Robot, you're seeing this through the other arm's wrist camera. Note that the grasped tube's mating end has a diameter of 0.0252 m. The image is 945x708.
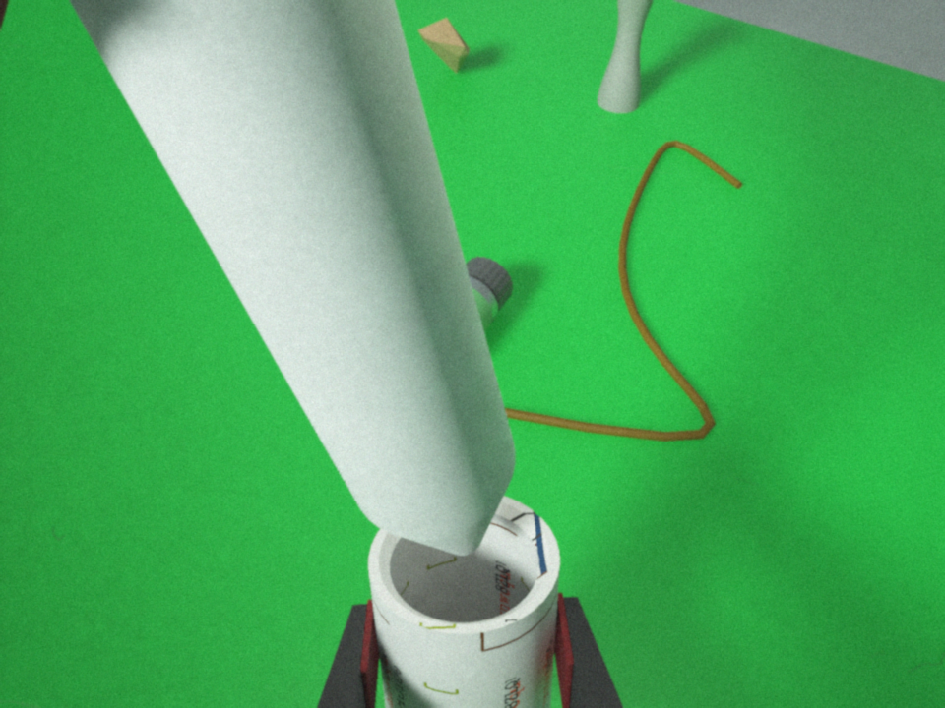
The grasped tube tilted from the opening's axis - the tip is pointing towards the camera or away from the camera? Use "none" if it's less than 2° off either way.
away
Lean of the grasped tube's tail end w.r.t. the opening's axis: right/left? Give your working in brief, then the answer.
Tip at (464, 538)
50 mm back along its center line: (382, 339)
If it were straight, that would be at (456, 276)
The difference has a component of 72.9 px left
At about 7.62 px/mm, that's 72.9 / 7.62 = 9.6 mm
Its tail end leans asin(9.6 / 50) = 11° that way, so its tip points right
So: left
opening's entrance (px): (464, 554)
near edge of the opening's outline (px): (465, 615)
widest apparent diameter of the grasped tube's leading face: 37 px
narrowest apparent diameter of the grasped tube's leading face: 31 px
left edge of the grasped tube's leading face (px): (446, 541)
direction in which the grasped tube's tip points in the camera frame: [0.20, 0.67, 0.71]
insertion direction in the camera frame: [0.01, 0.85, 0.53]
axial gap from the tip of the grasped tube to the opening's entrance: 3.8 mm
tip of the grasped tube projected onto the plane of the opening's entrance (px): (464, 554)
